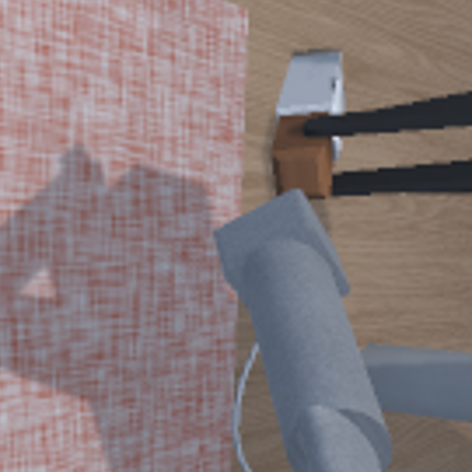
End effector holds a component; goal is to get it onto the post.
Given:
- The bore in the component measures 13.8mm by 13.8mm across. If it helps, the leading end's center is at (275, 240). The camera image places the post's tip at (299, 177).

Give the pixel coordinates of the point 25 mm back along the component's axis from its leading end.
(299, 319)
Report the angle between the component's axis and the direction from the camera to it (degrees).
39.5
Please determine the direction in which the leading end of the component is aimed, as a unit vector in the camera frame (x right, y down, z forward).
[-0.20, -0.72, 0.67]
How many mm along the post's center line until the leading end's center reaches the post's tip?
30.2 mm
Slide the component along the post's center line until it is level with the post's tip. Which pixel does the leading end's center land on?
(286, 191)
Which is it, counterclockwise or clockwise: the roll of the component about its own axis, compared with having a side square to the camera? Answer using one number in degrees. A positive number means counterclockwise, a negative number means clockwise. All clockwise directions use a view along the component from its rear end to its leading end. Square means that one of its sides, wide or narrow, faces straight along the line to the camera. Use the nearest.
12.7
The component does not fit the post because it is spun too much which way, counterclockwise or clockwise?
counterclockwise
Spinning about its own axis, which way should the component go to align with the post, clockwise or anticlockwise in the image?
It should go clockwise.
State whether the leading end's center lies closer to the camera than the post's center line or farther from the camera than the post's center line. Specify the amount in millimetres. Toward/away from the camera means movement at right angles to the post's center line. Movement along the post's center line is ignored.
4.0 mm farther
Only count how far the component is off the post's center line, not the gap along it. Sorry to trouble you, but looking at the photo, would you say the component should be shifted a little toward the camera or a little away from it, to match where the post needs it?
toward
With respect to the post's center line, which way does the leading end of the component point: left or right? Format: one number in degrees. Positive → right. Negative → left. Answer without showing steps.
-18.0
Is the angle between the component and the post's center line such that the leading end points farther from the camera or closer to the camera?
closer
